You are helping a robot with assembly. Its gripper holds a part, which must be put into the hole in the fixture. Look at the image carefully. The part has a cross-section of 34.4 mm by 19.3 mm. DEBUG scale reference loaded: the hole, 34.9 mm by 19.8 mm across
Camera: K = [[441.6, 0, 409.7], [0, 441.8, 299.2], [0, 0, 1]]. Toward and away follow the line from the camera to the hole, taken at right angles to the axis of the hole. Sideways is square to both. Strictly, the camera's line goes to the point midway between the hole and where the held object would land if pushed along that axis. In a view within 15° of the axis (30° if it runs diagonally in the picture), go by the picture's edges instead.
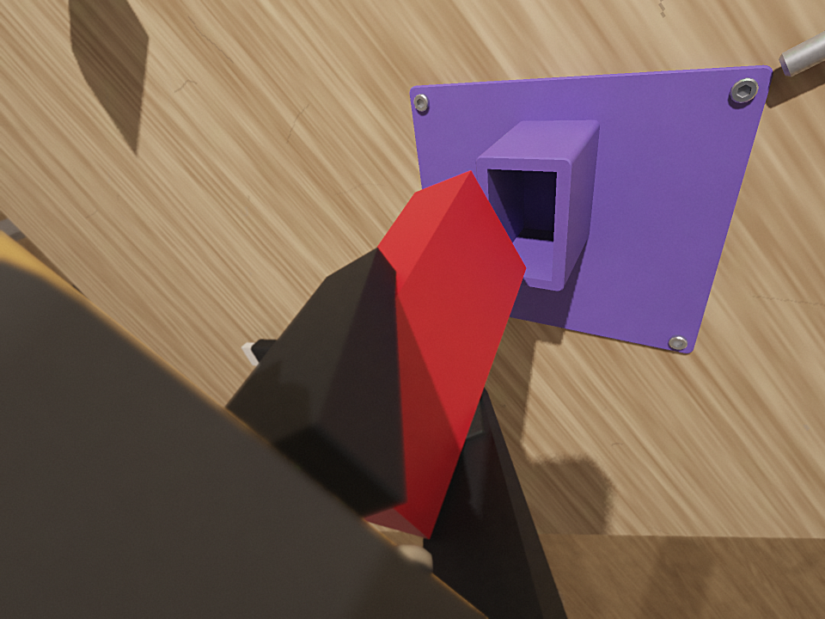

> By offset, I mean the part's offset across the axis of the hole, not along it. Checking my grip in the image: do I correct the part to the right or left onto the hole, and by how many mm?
Right, 10.6 mm
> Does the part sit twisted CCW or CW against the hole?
It sits twisted 21.9° CCW.
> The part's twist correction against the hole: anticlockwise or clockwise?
The twist correction is clockwise.
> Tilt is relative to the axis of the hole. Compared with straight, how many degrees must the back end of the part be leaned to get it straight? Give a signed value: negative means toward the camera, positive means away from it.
-6.2°
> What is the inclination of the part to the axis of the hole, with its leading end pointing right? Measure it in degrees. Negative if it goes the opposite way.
-9.8
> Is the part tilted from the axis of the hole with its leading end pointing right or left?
Left
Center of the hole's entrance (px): x=520, y=227
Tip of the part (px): x=471, y=230
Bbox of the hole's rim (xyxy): [487, 168, 556, 281]
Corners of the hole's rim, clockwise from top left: x=487, y=168, x=556, y=171, x=551, y=281, x=491, y=271
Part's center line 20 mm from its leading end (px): x=447, y=276
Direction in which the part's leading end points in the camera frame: [0.39, -0.70, 0.60]
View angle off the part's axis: 41.9°
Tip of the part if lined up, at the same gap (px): x=507, y=245
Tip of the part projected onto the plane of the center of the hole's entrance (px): x=486, y=214
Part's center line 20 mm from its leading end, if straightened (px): x=440, y=264
